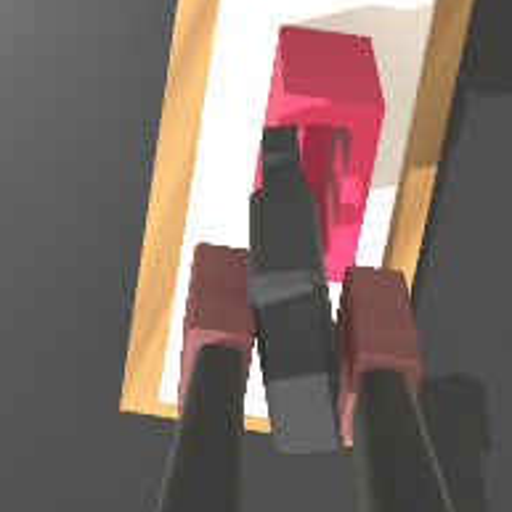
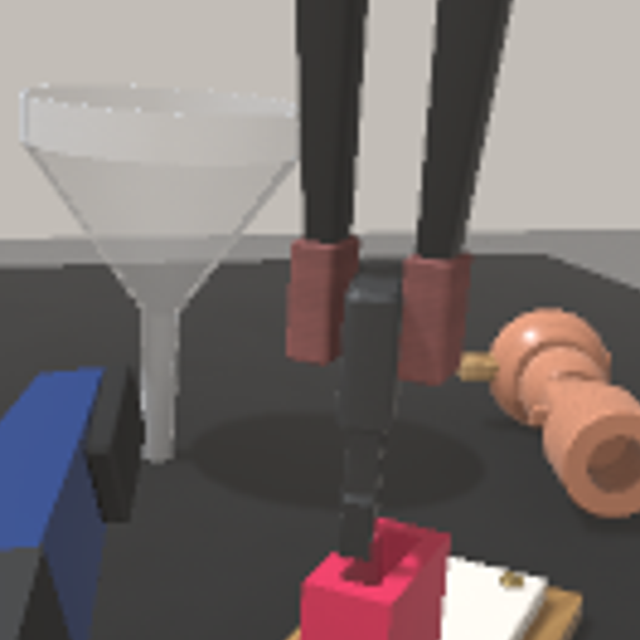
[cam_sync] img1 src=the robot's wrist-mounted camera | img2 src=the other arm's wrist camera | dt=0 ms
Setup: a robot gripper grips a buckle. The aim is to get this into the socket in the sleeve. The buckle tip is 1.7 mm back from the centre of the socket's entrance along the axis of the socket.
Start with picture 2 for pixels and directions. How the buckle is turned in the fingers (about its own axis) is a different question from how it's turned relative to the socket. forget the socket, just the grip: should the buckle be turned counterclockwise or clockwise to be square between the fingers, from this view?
clockwise
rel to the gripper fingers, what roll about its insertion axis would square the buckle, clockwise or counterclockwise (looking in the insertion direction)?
clockwise
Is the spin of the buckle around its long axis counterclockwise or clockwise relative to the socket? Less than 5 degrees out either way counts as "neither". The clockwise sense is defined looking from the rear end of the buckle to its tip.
counterclockwise
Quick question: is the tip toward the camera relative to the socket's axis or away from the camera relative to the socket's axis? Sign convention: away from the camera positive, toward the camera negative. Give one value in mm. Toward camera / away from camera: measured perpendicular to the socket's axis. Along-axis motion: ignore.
3.0
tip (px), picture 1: (287,181)
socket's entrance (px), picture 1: (317,191)
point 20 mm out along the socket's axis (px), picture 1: (325,277)
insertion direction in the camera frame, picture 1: [0.08, -0.30, 0.95]
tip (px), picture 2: (358,536)
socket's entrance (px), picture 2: (380,557)
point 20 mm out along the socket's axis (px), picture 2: (392,426)
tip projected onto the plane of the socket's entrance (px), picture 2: (358,546)
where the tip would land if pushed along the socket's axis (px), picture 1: (287,175)
